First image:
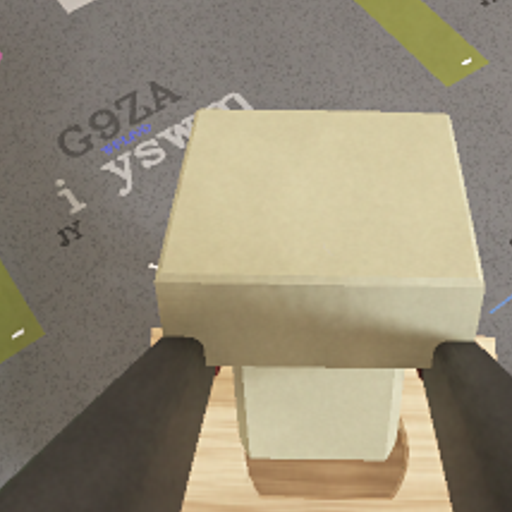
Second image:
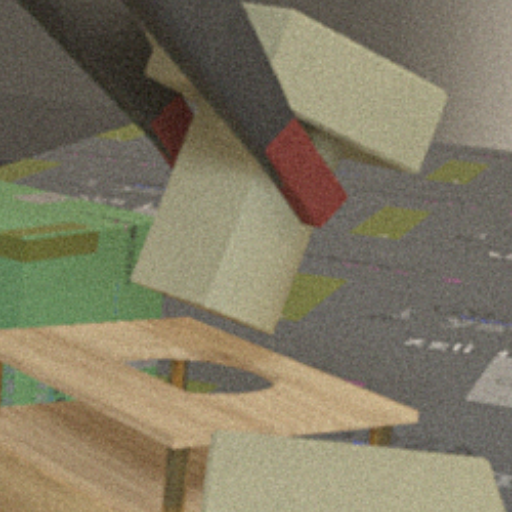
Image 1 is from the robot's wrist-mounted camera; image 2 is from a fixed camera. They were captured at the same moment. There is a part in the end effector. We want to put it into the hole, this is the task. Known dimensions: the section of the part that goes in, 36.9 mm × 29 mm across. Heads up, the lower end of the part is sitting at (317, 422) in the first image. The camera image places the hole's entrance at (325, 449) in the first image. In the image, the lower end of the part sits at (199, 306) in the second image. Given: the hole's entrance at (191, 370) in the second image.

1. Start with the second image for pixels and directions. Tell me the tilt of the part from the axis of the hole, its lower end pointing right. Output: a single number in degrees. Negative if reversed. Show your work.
Lower end at (199, 306)
50 mm back along its center line: (275, 110)
If it were straight, that would be at (218, 96)
The difference has a component of 58.6 px right
At about 4.28 px/mm, that's 58.6 / 4.28 = 13.7 mm
Its top leans asin(13.7 / 50) = 16° that way, so its lower end points left
Answer: -16
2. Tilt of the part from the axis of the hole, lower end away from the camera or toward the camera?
Toward
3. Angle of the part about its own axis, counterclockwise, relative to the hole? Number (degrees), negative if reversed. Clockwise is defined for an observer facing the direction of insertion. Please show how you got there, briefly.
Across its lower end, its midline runs from (153, 287) to (243, 324)
Matched to the hole, that would run from (154, 287) to (243, 324)
So it's rolled about 0°
Answer: 0
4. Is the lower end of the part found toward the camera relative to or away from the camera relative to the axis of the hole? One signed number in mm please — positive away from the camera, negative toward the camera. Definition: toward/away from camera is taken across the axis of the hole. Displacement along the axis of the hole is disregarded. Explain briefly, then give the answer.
The second image: lower end at (199, 306), hole at (191, 370)
The first image: lower end at (317, 422), hole at (325, 449)
Let g be the gap along the axis, d the offset away from the second image's camera, and s the offset to the right in the second image
s ≈ 0.4 mm
In the second image it looks 15.2 mm out along the axis: 0.97 g + 0.25 d = 15.2
In the first image it looks -2.5 mm across the axis (right is positive): -0.87 d + 0.49 s = -2.5
Solving: g = 14.9 mm, d = 3.1 mm
Answer: 3.1
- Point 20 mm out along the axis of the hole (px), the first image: (328, 425)
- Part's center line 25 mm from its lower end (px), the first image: (318, 348)
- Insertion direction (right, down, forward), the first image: [-0.07, 0.47, 0.88]
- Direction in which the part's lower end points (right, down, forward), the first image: [-0.04, 0.76, 0.65]
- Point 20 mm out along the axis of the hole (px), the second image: (199, 287)
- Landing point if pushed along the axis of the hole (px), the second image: (193, 367)
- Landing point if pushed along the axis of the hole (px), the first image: (316, 440)
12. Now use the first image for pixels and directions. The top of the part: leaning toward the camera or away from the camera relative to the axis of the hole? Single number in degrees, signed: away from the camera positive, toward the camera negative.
21
